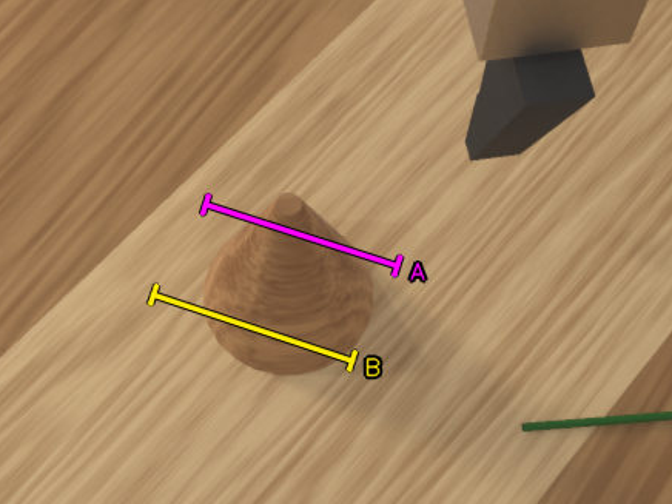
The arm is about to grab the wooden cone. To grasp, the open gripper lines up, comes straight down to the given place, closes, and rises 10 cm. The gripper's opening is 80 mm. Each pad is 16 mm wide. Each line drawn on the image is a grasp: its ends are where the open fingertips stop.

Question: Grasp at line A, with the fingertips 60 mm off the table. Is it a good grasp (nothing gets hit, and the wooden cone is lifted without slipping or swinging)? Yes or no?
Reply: Yes
